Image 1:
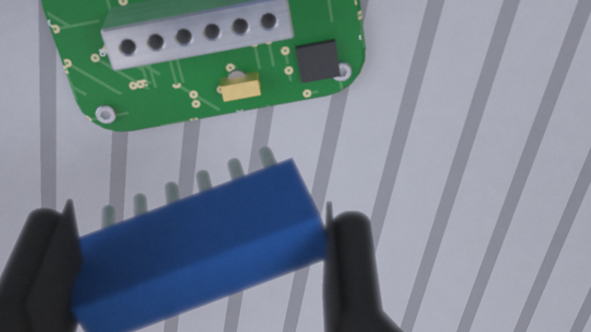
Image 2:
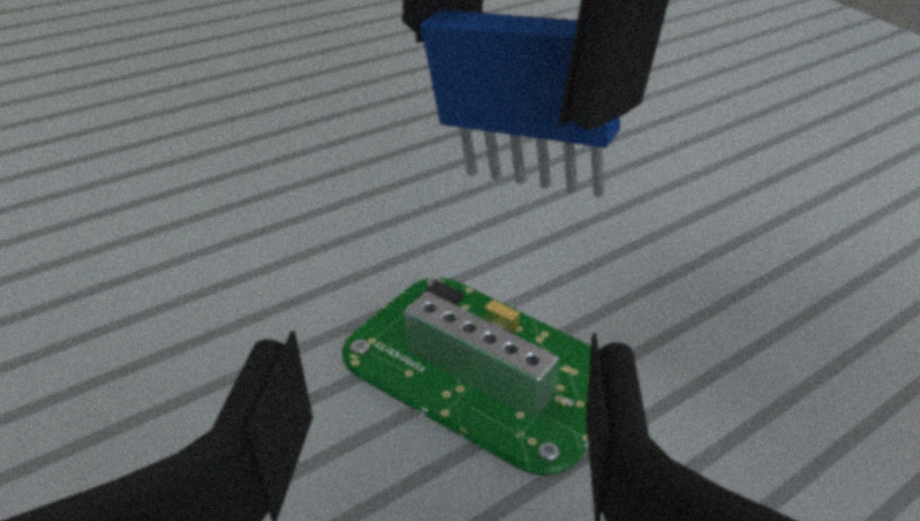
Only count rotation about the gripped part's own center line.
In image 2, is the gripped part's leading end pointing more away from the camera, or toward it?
away
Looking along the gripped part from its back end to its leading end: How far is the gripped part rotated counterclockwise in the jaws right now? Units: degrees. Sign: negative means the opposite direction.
+18
